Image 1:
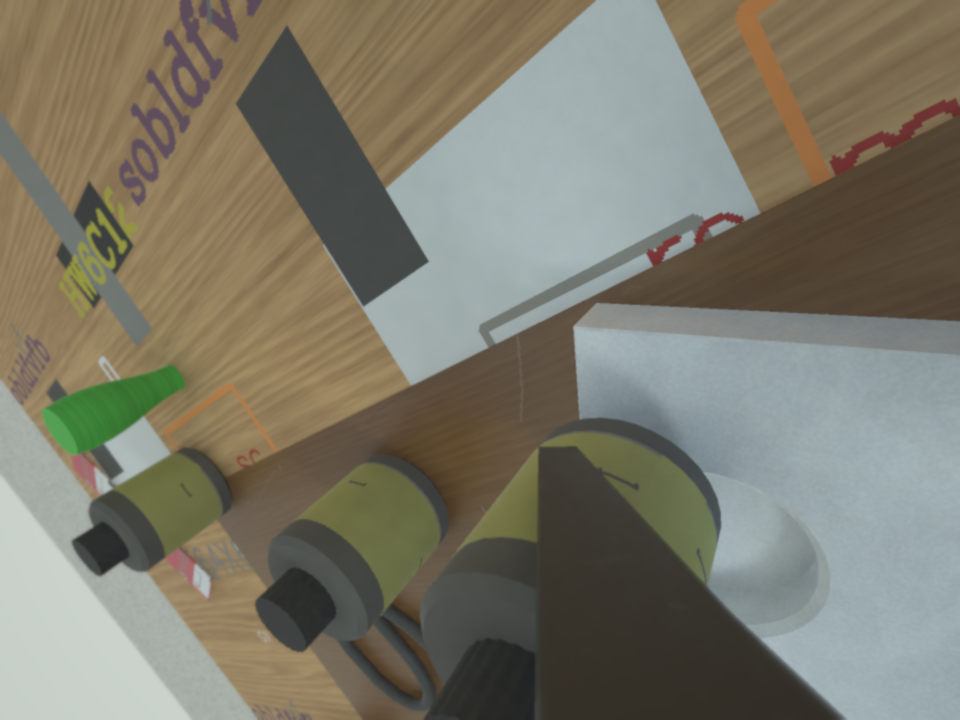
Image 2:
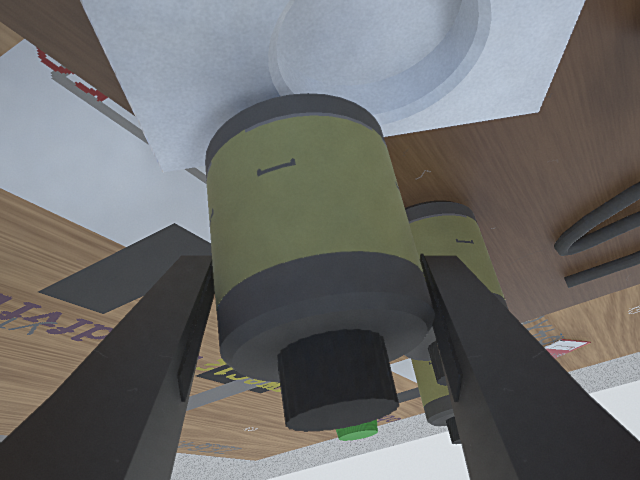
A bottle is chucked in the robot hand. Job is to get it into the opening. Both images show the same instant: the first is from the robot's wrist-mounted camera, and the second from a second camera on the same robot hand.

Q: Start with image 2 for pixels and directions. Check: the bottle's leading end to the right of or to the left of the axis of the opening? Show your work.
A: Leading end at [294, 152], opening at [379, 51]
Gap along the axis ≈ 10.1 mm
Pushed straight in, it lands at [288, 118]
Its miss has a component of 104.1 px left
Scale that way ≈ 4.49 px/mm
Offset = 104.1 / 4.49 = 23.2 mm
So: left
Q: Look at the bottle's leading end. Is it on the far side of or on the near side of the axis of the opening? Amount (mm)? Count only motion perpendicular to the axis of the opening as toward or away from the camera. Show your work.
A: Image 2: leading end at [294, 152], opening at [379, 51]
Image 1: leading end at [621, 495], opening at [707, 557]
Let g be the gap along the axis, d the offset away from image 2's camera, and s the offset to the right in image 2
s ≈ -23.2 mm
In image 2 it looks 14.1 mm out along the axis: 0.69 g + 0.71 d + 0.1 s = 14.1
In image 1 it looks -18.9 mm across the axis (right is positive): -0.96 d + 0.28 s = -18.9
Solving: g = 10.5 mm, d = 12.9 mm
So: far side, 12.9 mm
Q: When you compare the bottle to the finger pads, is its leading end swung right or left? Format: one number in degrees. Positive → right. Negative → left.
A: -9
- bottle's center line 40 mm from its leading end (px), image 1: [544, 650]
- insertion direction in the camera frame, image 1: [0.49, -0.42, 0.76]
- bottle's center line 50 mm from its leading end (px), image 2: [333, 365]
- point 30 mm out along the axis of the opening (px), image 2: [414, 162]
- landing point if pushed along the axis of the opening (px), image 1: [634, 468]
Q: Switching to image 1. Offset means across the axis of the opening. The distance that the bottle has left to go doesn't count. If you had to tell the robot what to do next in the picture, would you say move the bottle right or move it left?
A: I'd say move it right.
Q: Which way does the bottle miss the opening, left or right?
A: left
